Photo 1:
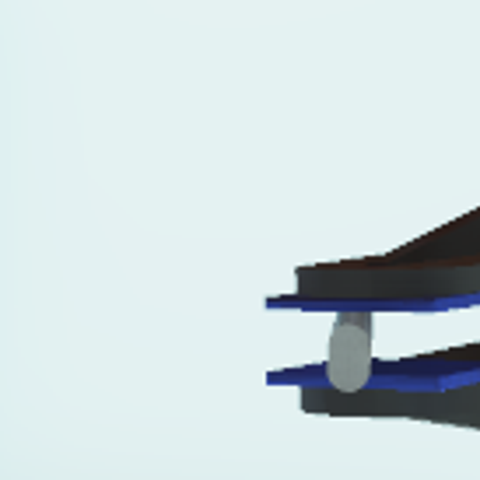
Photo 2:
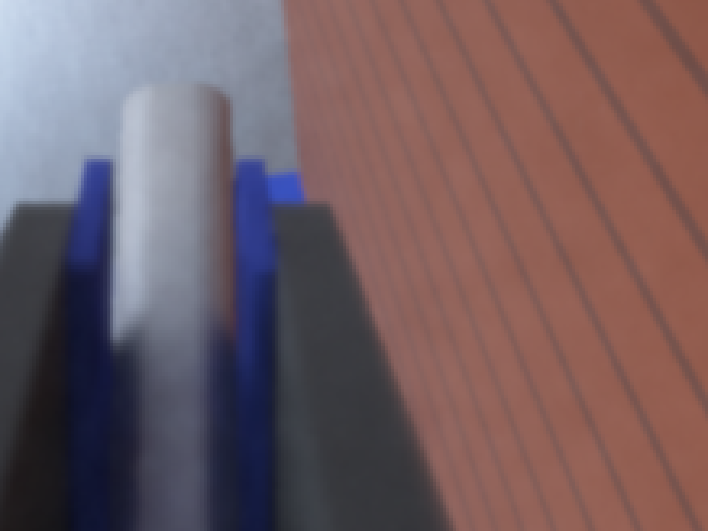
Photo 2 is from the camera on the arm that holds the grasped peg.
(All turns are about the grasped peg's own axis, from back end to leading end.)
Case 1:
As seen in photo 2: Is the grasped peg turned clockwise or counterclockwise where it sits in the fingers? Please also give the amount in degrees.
Counterclockwise, 5 deg
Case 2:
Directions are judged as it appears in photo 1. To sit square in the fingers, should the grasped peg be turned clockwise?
No
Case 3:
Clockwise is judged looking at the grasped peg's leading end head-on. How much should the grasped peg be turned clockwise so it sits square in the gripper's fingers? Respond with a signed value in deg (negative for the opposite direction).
-5
